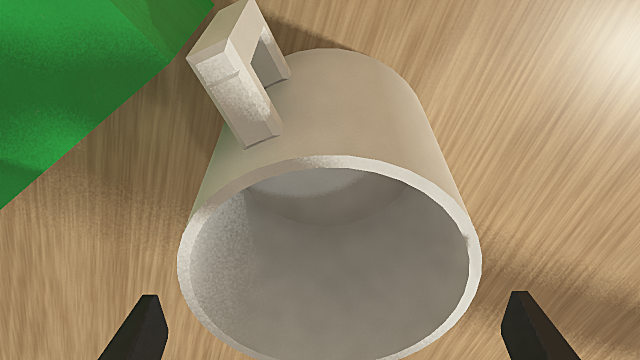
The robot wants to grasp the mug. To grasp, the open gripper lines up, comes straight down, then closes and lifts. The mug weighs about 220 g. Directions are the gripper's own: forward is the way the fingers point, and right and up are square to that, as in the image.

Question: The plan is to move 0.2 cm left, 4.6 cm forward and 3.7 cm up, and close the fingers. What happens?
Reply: It's held firmly, and lifts cleanly.

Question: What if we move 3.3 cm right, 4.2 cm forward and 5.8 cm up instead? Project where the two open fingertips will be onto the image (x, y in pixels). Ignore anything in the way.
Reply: [287, 41] and [626, 36]

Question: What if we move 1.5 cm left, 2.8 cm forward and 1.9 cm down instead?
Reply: [153, 284] and [420, 281]

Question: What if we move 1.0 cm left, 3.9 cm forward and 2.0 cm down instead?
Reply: [177, 263] and [428, 260]

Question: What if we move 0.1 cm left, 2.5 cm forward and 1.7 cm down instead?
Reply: [193, 286] and [467, 283]

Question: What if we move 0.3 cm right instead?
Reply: [174, 312] and [516, 309]

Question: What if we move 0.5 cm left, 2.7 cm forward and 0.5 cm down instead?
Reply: [174, 254] and [457, 251]
